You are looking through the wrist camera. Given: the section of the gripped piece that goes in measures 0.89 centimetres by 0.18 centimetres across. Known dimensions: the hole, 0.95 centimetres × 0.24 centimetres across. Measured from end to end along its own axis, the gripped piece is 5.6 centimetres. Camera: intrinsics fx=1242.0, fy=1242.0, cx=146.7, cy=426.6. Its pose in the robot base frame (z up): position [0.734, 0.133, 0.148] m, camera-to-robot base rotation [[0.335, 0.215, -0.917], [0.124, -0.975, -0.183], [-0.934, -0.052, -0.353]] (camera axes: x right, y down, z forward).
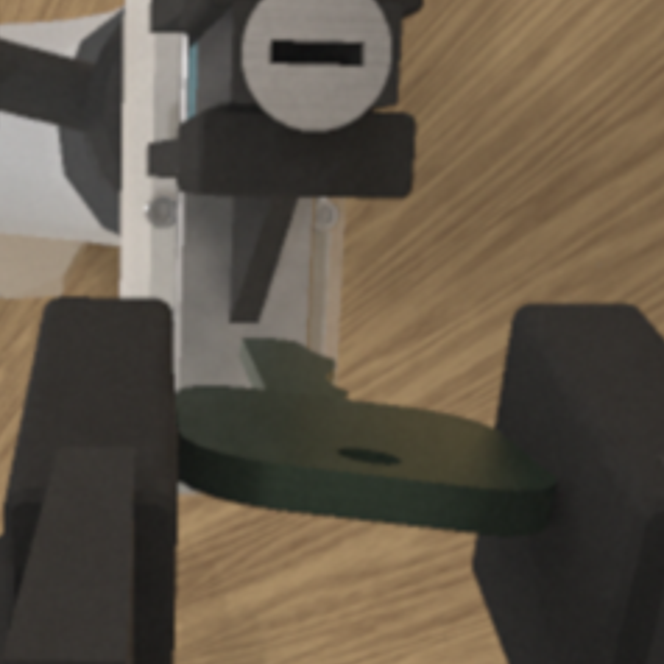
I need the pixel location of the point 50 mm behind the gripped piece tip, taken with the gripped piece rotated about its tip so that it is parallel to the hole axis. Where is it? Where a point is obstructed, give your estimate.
[416, 450]
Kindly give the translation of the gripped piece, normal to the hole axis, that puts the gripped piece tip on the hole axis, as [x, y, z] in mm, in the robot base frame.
[-0.1, 29.4, 0.5]
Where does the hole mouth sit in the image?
[316, 53]
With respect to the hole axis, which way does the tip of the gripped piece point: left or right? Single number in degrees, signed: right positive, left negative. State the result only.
4
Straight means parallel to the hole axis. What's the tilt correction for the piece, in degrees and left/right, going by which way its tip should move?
4° left
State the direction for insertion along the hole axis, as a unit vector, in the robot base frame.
[-0.96, 0.00, -0.28]
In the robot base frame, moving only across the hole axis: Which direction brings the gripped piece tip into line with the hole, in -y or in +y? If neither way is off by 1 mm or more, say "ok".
+y
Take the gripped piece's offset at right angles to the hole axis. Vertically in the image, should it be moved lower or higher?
Higher
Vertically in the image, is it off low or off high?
Low
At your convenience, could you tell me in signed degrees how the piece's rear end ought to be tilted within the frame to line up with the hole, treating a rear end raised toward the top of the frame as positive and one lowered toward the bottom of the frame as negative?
+2°
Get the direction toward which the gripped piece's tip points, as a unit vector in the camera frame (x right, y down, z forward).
[0.00, -0.22, 0.98]
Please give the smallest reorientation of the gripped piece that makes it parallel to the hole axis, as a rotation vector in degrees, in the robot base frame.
[-1, 4, 2]
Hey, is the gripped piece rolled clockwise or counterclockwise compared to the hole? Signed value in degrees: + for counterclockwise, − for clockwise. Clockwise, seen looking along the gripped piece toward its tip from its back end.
-6
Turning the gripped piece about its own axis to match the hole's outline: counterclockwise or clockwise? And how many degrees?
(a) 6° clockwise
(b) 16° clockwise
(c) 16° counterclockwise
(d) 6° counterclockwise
d
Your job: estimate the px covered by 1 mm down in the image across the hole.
10.5
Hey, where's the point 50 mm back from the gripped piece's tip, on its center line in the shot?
[360, 471]
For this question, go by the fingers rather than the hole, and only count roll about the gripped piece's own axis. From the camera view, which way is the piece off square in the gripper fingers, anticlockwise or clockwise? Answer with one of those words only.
clockwise
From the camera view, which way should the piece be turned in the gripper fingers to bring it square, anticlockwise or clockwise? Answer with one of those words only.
anticlockwise
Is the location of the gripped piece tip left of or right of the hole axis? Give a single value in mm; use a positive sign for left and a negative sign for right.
3.1
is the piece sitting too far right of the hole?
no
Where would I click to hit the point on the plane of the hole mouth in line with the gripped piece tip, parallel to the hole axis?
[279, 346]
